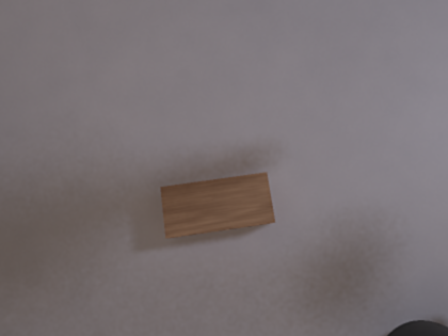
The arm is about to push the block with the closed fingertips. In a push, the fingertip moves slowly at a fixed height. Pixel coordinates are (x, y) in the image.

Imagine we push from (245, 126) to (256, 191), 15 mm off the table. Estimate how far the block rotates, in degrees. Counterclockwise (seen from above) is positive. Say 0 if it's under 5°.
-19
